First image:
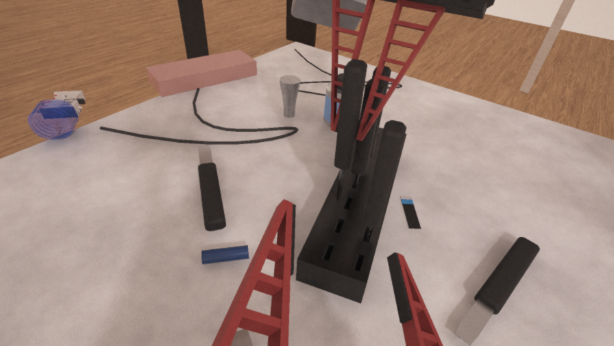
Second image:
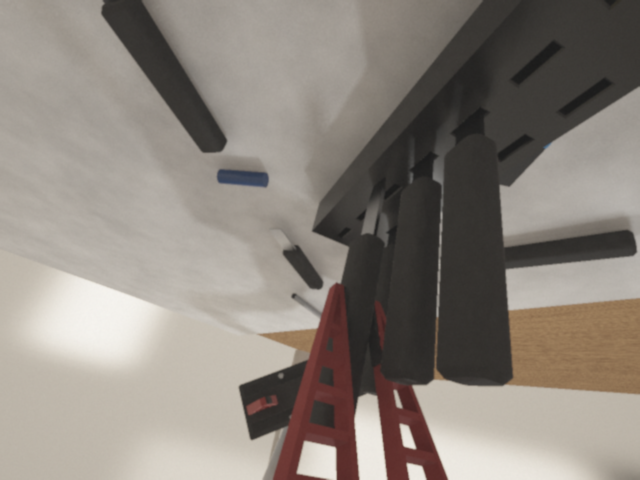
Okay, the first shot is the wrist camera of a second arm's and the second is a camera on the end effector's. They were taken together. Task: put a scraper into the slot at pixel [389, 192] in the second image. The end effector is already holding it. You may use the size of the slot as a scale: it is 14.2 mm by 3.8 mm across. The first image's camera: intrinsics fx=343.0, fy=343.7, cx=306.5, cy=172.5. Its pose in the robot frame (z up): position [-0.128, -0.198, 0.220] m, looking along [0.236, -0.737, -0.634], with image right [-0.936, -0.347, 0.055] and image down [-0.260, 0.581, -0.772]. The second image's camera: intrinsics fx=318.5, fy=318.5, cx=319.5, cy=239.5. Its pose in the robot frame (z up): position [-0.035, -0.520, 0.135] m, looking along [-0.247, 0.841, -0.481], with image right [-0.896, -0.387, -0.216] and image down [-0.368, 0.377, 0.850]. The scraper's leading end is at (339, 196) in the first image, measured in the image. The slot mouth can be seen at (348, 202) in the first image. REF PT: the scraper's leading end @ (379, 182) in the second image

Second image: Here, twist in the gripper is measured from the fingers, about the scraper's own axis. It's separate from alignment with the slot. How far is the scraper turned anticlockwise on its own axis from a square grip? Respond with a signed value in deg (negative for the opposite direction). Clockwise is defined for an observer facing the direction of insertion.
9
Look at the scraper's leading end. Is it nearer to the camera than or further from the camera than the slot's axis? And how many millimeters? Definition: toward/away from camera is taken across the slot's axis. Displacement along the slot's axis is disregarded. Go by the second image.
nearer, 8 mm
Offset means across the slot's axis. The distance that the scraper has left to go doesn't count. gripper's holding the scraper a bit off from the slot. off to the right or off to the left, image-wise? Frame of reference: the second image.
to the left
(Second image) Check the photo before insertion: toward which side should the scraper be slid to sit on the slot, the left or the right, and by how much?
The right, 6 mm
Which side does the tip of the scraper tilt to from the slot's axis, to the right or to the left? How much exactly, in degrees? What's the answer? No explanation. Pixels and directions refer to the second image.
right, 2°
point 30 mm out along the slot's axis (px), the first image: (353, 174)
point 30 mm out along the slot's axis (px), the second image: (383, 241)
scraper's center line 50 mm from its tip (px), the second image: (361, 270)
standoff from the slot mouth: 0 mm
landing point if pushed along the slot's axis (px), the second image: (379, 182)
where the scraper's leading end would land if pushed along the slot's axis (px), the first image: (339, 196)
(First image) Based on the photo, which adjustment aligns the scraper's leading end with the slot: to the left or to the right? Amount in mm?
right, 8 mm
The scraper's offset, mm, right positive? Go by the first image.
-8 mm
